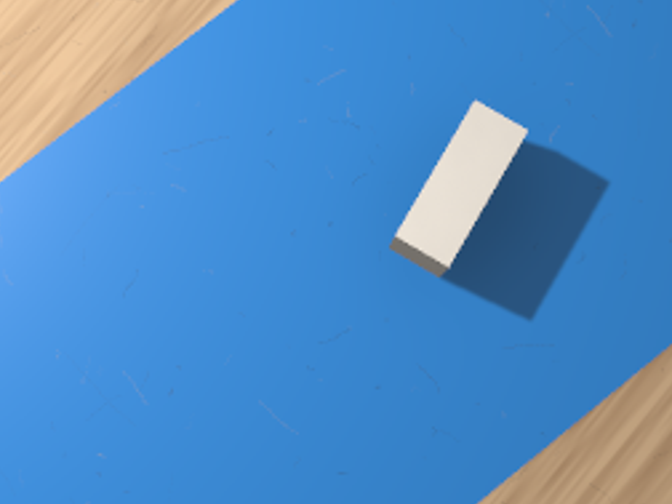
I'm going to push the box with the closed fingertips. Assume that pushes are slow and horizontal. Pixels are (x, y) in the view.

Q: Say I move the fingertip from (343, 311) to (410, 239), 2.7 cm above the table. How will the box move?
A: It slides along with almost no turn.
